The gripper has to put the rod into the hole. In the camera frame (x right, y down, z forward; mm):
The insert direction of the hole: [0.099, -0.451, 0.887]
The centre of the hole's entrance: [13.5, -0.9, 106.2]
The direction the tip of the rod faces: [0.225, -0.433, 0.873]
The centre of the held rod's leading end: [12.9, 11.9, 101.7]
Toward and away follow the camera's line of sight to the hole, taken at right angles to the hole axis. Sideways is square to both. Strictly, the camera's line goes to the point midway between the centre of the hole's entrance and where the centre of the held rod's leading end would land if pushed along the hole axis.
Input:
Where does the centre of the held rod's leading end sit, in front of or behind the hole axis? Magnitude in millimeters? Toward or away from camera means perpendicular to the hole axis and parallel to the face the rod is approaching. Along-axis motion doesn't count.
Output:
9.4 mm behind
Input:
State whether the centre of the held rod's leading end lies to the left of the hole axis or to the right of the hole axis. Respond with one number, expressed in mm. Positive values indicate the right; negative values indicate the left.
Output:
-0.4
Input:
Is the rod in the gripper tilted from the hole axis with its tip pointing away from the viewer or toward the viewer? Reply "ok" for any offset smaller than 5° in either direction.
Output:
ok
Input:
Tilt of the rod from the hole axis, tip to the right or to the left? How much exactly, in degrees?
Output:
7.2° right
